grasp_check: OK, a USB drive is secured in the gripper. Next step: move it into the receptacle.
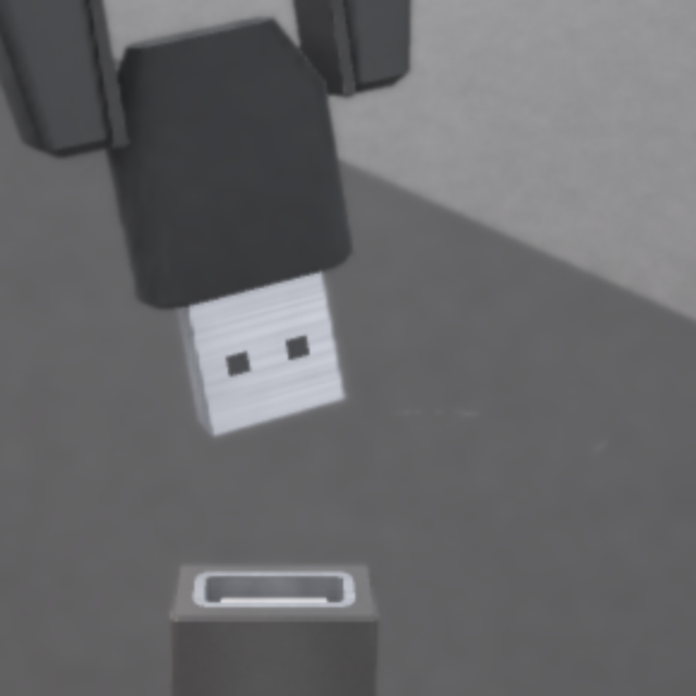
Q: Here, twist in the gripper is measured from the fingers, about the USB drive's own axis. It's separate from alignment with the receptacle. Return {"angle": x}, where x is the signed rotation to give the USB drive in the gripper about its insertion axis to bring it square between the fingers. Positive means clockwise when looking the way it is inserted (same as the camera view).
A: {"angle": -5.8}
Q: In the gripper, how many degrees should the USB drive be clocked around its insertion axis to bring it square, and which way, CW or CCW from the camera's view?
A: 5.8° CCW
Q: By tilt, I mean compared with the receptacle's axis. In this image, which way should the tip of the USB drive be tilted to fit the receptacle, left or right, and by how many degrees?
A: Left, 10.2 degrees
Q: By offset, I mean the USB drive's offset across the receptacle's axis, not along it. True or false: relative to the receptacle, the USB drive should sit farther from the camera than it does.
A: True
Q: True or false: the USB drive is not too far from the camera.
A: True
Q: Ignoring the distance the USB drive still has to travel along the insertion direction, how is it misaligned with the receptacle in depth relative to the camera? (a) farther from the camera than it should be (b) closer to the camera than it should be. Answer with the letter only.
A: b
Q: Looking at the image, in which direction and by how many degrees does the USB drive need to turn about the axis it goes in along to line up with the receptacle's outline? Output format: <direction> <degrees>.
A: clockwise 17.8
